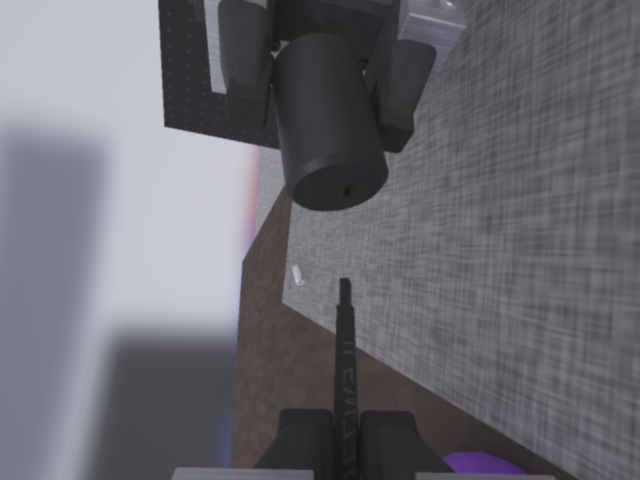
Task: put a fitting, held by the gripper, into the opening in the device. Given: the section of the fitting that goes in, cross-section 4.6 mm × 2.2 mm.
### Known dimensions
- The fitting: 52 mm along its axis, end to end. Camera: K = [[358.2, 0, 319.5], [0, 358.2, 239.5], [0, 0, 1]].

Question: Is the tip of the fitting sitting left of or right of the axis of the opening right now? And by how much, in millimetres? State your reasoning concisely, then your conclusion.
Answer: Tip at (345, 280), opening at (348, 192)
Gap along the axis ≈ 24.3 mm
Pushed straight in, it lands at (329, 192)
Its miss has a component of 18.9 px left
Scale that way ≈ 3.77 px/mm
Offset = 18.9 / 3.77 = 5.0 mm
Answer: left, 5.0 mm
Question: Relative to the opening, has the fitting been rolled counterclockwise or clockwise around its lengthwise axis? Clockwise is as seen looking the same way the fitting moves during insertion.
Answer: counterclockwise
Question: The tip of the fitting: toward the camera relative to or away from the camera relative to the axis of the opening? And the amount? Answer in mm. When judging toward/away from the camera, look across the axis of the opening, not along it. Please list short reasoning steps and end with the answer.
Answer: Tip at (345, 280), opening at (348, 192)
Gap along the axis ≈ 24.3 mm
Pushed straight in, it lands at (329, 192)
Its miss has a component of 3.7 px toward the camera
Scale that way ≈ 1.85 px/mm
Offset = 3.7 / 1.85 = 2.0 mm
Answer: toward, 2.0 mm
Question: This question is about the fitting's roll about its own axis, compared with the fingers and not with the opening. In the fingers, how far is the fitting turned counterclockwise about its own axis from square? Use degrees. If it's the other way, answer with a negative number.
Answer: 12
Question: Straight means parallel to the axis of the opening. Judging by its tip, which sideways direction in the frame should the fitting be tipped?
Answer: Left
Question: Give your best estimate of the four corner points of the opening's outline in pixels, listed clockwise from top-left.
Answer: (346, 186), (356, 186), (350, 197), (341, 197)
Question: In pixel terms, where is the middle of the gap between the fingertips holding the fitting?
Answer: (345, 430)
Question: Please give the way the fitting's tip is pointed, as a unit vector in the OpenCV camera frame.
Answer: [0.02, -0.93, 0.36]
